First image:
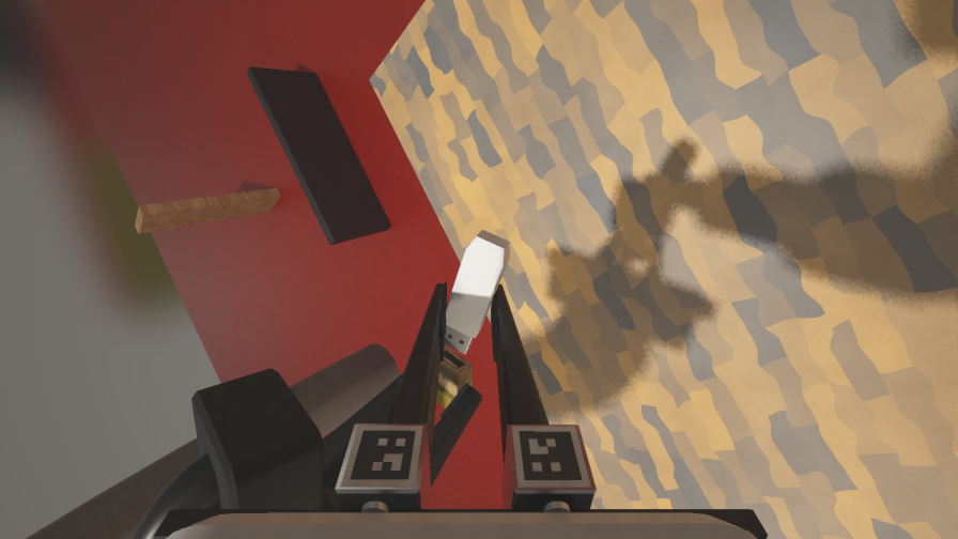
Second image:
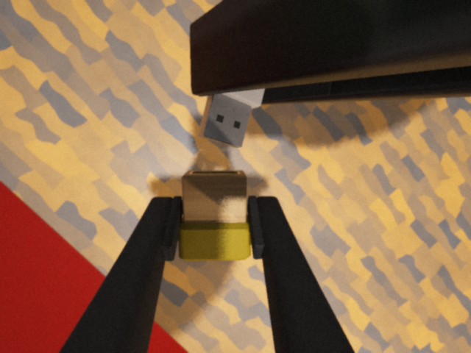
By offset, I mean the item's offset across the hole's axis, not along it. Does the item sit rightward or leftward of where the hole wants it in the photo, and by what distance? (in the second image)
Rightward, 1.4 mm
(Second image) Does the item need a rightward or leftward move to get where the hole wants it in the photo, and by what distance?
Leftward, 1.4 mm
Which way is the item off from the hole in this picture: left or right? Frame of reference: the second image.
right
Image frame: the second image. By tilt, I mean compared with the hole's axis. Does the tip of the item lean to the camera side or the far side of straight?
It leans to the camera side, by 7°.
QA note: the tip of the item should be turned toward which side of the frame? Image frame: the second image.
Right
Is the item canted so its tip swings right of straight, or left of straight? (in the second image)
Left
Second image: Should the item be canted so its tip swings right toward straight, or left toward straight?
Right
